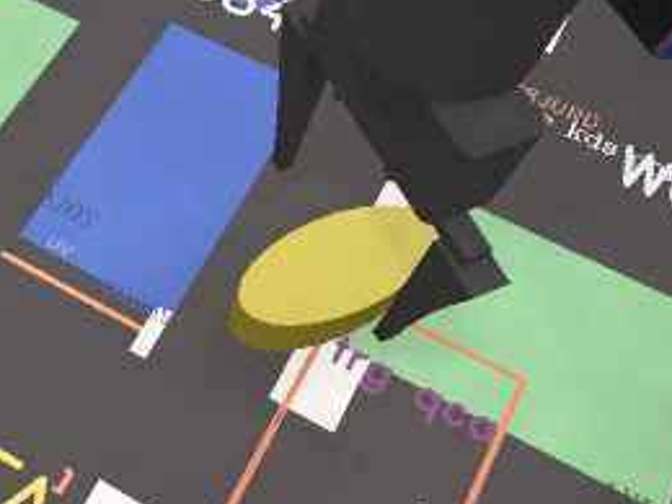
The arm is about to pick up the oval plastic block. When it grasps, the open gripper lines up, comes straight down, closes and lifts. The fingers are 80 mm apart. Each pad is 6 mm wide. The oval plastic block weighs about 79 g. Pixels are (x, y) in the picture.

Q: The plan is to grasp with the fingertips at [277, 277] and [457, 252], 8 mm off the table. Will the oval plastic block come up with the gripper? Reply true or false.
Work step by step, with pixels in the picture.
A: Way in: a finger hits the oval plastic block at [283, 250].
Answer: false
